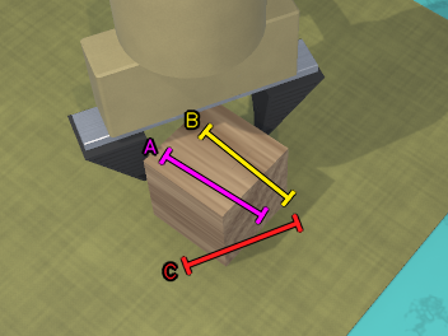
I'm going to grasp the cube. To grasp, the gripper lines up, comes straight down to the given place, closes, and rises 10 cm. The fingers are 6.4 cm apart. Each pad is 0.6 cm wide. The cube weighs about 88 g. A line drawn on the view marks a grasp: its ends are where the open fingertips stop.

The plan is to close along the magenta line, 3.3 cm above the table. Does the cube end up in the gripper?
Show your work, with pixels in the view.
Open fingertips: (165, 156) and (262, 215)
Way in: clear.
The fingers overlap it by 1.9 cm from their tips.
Width at the pads: 5.2 cm
Once gripped, the pads press on it head-on.
Weight: about 88 g
Center of mass: (218, 182), 0.6 cm horizontally from the middle of where it's gripped
The pads can hold that.
Answer: Yes
